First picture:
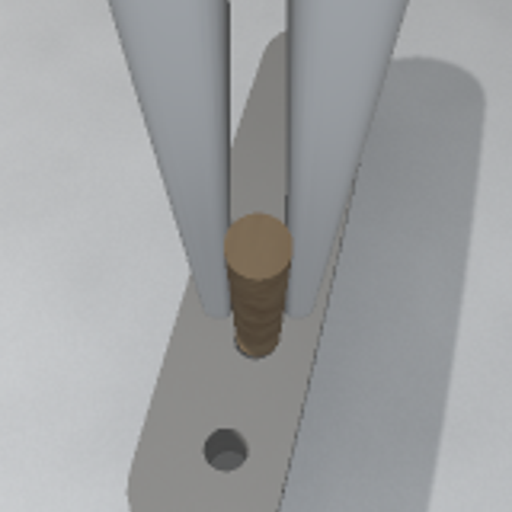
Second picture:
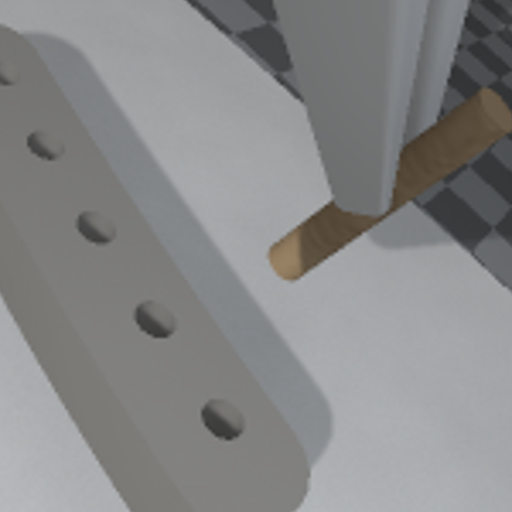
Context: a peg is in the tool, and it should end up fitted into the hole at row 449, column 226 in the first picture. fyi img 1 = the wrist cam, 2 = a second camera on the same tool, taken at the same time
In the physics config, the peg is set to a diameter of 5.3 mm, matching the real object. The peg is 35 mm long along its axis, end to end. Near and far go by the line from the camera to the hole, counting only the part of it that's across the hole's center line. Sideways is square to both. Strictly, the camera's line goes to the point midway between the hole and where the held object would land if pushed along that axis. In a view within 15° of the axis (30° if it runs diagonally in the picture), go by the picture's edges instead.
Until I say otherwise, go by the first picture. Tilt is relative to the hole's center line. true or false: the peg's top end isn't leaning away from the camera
true
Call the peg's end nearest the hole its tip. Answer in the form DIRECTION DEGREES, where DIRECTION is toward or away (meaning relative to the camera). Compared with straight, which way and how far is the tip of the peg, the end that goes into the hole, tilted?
away 13
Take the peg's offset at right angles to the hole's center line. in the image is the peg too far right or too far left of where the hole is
too far right
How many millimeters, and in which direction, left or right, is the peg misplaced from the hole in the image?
5.1 mm, right
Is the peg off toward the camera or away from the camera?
away from the camera
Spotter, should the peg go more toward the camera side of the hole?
Yes
